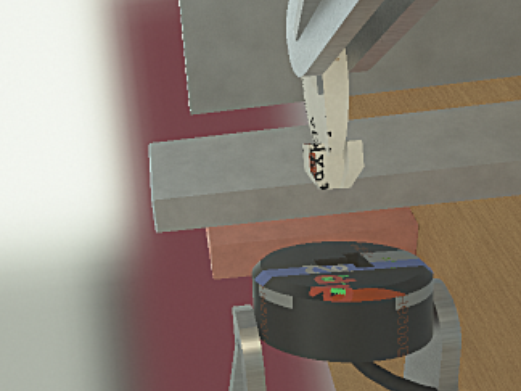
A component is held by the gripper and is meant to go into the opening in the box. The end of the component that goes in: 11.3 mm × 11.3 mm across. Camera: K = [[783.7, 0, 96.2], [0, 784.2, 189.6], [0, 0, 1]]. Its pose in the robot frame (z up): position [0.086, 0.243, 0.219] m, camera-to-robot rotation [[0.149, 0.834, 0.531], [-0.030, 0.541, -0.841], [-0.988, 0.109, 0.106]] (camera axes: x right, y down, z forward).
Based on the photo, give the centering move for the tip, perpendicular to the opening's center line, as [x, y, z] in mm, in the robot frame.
[0.3, -0.6, -1.7]
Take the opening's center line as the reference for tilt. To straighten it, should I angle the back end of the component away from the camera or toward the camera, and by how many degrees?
Toward the camera, 6 degrees
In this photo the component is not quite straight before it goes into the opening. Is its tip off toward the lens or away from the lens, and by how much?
Toward the lens, 6°
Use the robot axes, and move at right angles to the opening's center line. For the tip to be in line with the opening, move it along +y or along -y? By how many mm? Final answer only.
0.6 mm -y
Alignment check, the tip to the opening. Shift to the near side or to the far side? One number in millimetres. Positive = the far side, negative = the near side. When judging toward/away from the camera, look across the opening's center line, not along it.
1.0
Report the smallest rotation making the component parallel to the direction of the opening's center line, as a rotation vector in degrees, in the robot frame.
[1, -2, -7]
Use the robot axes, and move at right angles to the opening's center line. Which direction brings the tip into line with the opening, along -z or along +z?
-z
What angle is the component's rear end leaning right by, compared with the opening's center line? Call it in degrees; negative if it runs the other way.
-3
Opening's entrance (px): (341, 261)
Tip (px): (332, 188)
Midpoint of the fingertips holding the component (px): (319, 47)
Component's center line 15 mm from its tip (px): (327, 123)
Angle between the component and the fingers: 71°
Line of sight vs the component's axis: 84°
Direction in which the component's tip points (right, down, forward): [0.11, 0.99, 0.08]
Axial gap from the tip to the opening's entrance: 18.1 mm
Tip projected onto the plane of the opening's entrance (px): (334, 262)
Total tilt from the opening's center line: 7°
